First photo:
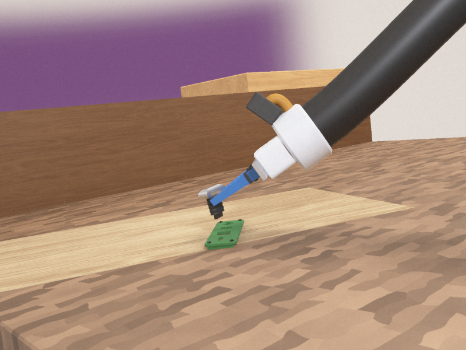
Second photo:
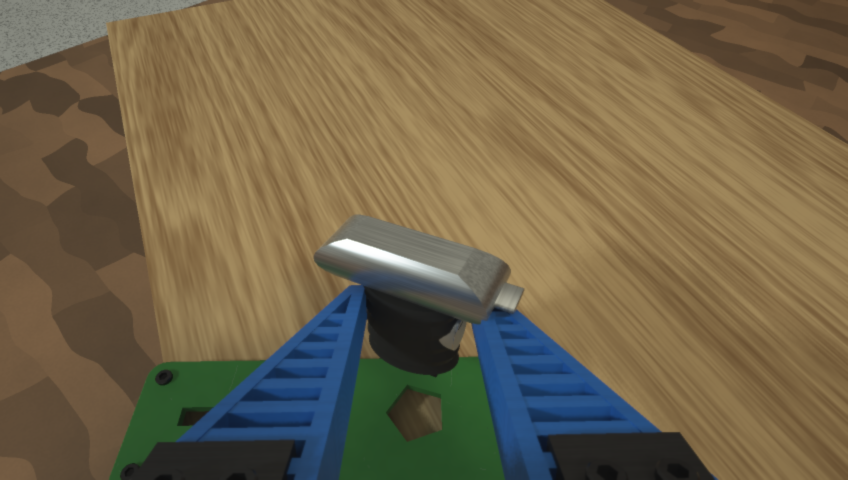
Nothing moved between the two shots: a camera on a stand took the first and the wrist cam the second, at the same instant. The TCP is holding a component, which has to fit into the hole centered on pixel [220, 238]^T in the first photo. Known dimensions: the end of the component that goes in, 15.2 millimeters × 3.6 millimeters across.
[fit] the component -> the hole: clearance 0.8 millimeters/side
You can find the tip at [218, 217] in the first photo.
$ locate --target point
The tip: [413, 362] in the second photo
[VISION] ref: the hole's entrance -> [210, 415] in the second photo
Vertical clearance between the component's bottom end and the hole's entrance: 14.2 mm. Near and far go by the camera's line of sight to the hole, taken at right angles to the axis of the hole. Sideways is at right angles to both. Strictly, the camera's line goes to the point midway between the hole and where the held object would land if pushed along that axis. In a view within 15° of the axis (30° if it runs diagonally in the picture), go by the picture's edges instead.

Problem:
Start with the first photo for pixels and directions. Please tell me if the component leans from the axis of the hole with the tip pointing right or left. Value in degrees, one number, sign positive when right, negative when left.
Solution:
8
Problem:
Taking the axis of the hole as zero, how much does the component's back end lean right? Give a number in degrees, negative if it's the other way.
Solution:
-8
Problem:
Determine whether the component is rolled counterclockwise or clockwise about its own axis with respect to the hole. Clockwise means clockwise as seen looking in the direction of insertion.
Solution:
Clockwise
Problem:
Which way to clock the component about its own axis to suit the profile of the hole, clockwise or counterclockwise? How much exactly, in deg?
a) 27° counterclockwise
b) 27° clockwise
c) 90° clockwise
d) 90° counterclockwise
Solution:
a
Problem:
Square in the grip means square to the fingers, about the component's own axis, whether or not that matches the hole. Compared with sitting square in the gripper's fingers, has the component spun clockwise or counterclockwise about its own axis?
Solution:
Clockwise
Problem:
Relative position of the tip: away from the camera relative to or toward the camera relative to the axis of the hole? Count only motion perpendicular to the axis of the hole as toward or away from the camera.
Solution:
Away
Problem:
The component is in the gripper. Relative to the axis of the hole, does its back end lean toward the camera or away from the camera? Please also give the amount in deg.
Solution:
Away, 1°
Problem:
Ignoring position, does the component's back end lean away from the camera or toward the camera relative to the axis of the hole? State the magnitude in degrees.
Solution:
Away, 1°
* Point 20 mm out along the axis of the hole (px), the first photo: [218, 221]
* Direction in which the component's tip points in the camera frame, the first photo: [0.26, 0.96, 0.10]
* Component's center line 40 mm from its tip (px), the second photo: [410, 247]
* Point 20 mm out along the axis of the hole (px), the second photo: [184, 382]
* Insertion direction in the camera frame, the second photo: [-0.01, 0.66, 0.75]
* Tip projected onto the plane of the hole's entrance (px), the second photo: [414, 386]
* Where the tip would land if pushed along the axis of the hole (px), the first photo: [220, 228]
